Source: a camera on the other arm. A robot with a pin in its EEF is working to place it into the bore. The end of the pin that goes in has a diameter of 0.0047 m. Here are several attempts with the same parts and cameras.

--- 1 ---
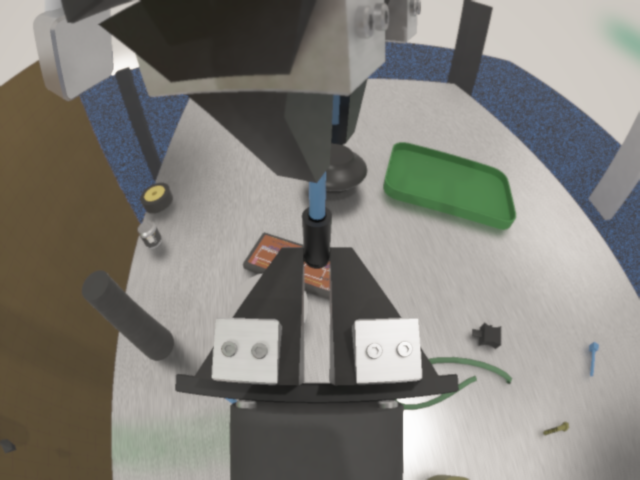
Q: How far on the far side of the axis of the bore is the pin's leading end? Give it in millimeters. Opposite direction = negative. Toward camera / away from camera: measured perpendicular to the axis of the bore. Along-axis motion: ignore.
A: 0.1

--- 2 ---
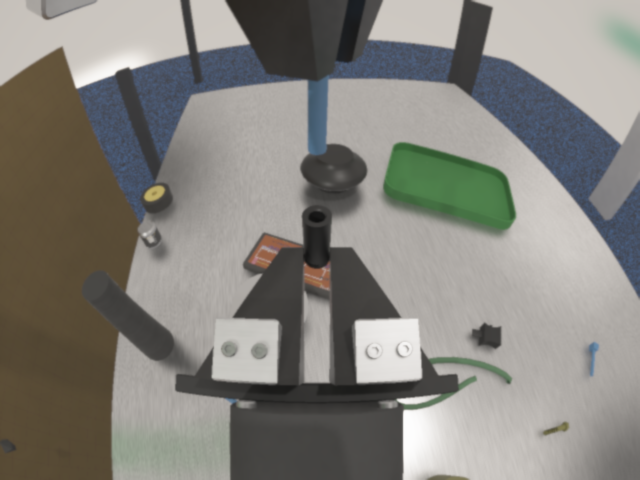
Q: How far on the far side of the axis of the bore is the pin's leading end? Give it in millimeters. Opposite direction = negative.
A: 0.0

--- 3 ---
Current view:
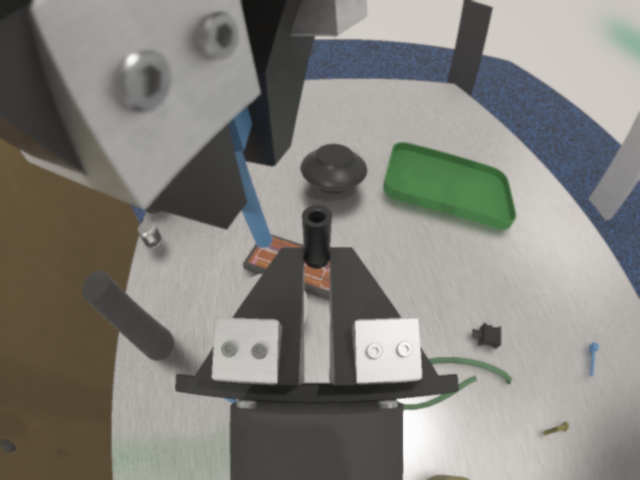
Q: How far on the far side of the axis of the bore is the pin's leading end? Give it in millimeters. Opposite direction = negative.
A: -12.0

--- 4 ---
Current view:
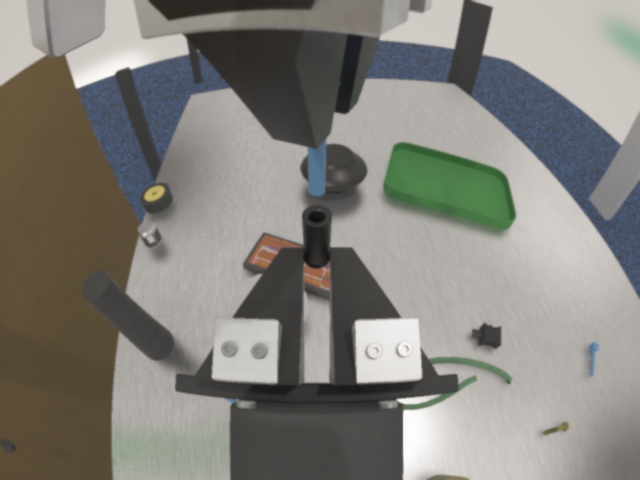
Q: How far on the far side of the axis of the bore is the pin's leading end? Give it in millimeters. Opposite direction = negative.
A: 0.0

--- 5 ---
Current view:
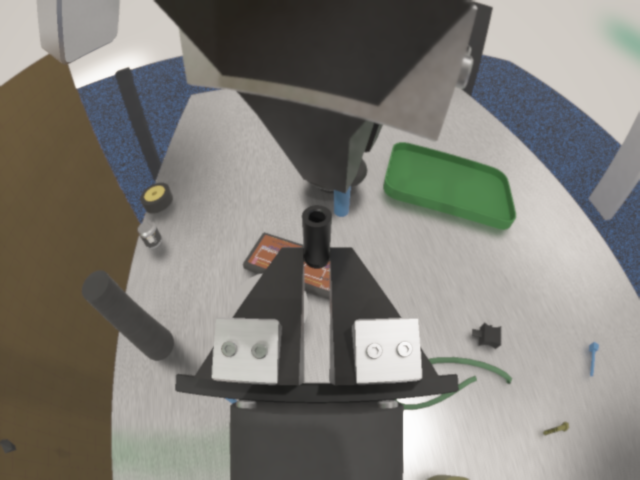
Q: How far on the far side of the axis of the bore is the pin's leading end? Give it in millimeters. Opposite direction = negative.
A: 2.1

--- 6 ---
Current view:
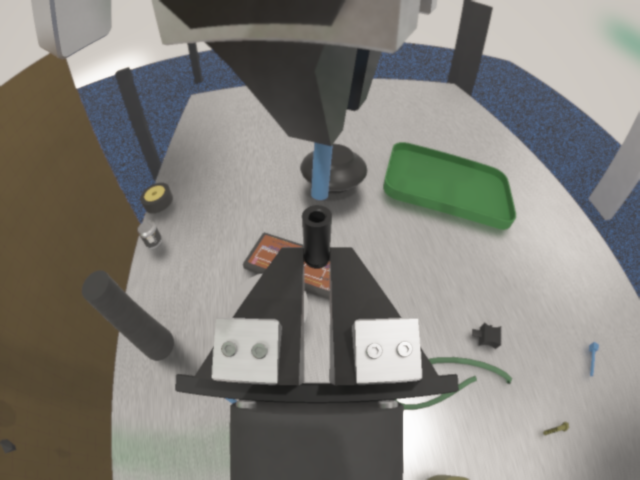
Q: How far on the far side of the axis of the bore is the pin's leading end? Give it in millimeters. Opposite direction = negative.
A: -0.9
